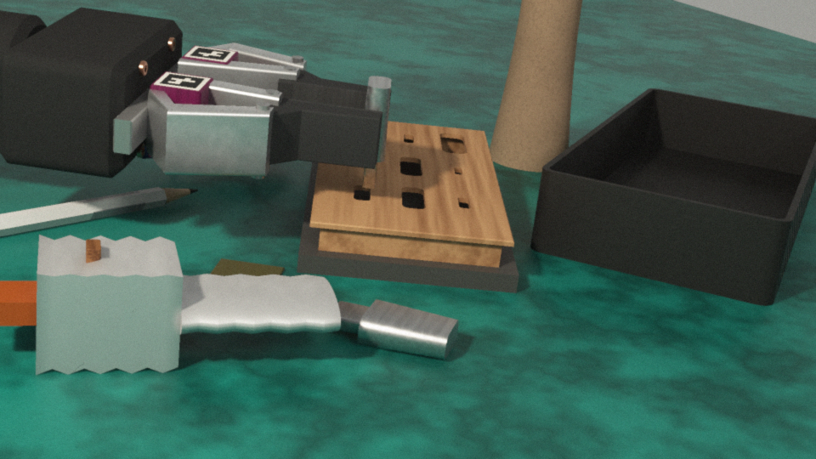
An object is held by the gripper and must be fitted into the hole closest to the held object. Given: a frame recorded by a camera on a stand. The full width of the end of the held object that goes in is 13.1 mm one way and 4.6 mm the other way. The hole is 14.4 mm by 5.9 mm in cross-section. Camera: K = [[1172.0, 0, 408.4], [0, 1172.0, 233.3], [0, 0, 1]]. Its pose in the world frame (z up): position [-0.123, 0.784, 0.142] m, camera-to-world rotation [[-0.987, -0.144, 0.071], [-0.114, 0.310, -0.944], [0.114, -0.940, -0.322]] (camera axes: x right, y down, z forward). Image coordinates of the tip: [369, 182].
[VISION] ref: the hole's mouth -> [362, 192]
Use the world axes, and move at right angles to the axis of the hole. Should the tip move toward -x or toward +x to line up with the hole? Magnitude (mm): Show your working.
Move to the right ≈ -2.0 mm, along [-0.99, -0.12, 0.00]
Move away from the viewer ≈ 0.3 mm, along [0.12, -0.99, 0.07]
x: -2.0 × -0.99 + 0.3 × 0.12 = 2.0 mm
=> +x, 2.0 mm

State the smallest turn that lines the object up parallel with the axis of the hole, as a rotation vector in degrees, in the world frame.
[-2, 0, 0]

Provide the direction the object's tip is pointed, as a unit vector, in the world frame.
[0.00, -0.04, -1.00]

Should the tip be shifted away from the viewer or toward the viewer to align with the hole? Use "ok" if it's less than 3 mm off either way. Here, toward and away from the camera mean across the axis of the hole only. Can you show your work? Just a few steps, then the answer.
Tip at [369, 182], hole at [362, 192]
Gap along the axis ≈ 4.2 mm
Pushed straight in, it lands at [367, 193]
Its miss has a component of 0.4 px toward the viewer
Scale that way ≈ 1.02 px/mm
Offset = 0.4 / 1.02 = 0.4 mm
=> ok

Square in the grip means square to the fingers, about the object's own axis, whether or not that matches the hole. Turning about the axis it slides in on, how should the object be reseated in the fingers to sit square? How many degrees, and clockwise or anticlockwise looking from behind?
5 degrees clockwise

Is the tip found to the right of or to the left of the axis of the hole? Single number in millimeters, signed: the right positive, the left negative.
2.0

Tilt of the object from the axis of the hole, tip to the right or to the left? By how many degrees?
0 degrees
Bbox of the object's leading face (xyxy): [362, 176, 375, 189]
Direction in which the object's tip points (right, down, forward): [-0.11, 0.93, 0.36]
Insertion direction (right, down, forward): [-0.12, 0.91, 0.39]
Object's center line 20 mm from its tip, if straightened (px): [375, 129]
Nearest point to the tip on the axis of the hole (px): [363, 181]
